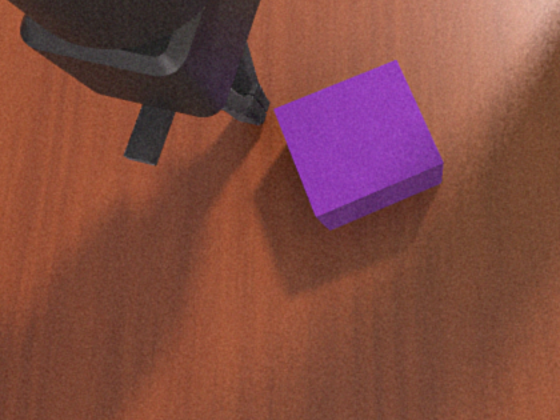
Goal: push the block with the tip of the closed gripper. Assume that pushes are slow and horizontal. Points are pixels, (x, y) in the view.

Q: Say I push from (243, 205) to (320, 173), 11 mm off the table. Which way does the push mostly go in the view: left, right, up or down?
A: right

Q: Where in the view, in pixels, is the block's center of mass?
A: (362, 148)

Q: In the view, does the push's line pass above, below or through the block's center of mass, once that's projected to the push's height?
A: Through it

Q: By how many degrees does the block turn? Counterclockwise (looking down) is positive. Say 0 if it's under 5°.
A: 0
